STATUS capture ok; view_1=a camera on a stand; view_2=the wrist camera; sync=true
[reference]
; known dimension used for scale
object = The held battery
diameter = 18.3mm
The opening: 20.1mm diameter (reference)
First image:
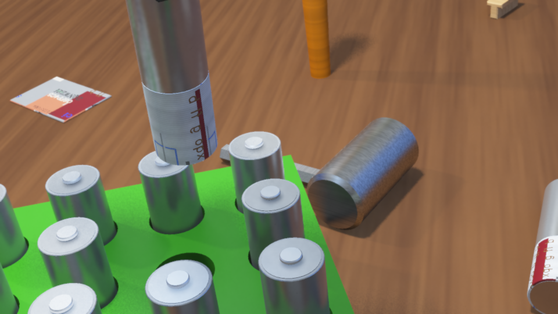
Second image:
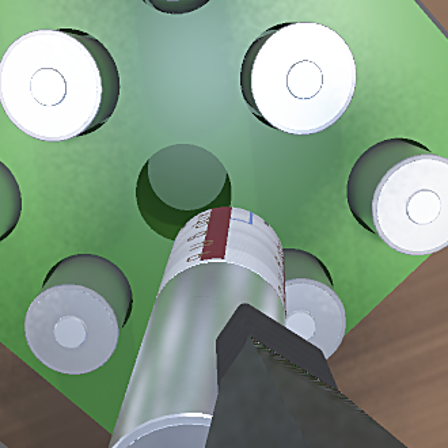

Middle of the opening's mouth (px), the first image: [184, 272]
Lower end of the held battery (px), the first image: [186, 146]
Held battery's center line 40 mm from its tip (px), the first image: [167, 26]
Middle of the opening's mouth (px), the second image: [183, 193]
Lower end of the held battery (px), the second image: [227, 262]
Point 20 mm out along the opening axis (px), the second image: [181, 209]
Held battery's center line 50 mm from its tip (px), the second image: [205, 418]
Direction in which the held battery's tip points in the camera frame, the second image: [0.07, -0.49, 0.87]
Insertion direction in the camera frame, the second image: [0.00, -0.38, 0.92]
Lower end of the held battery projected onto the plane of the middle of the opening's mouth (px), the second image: [221, 215]
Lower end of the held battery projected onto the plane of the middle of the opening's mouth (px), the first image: [210, 262]

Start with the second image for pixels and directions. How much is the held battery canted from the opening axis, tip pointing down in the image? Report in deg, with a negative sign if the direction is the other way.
-7

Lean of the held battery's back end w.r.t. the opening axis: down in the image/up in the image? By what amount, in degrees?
Down, 7°

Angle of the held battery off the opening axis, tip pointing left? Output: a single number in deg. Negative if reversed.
-4

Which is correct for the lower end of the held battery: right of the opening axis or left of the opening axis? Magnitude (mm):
Right, 8 mm

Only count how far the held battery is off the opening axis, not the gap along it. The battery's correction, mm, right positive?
-8 mm

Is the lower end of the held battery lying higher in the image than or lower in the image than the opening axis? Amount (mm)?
Lower, 4 mm
